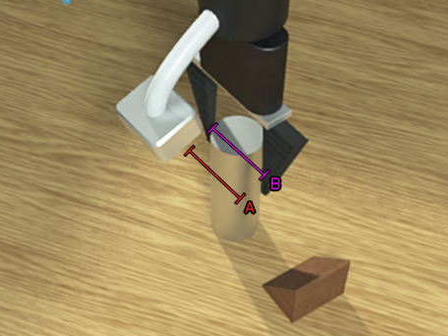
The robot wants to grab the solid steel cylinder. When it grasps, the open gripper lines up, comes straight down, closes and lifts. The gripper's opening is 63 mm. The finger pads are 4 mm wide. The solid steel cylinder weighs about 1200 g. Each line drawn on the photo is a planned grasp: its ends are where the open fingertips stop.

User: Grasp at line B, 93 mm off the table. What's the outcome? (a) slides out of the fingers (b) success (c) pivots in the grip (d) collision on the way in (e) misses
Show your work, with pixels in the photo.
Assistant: Open fingertips: (212, 128) and (264, 175)
Way in: clear.
The fingers overlap it by 18 mm from their tips.
Width at the pads: 41 mm
Once gripped, the pads press on it head-on.
Weight: about 1200 g
Center of mass: (236, 181), 2 mm horizontally from the middle of where it's gripped
The pads can hold that.
Answer: b
